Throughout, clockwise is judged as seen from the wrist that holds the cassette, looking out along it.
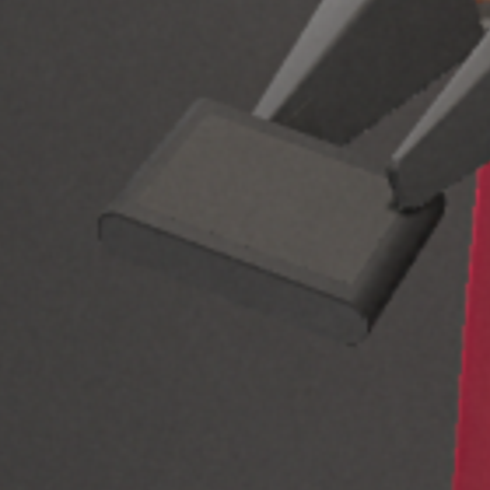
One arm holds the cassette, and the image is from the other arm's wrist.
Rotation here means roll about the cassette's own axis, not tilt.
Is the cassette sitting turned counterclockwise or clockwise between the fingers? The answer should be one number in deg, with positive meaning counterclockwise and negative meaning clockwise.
30

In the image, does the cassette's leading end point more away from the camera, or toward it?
Toward

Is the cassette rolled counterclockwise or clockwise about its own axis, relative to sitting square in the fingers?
Counterclockwise
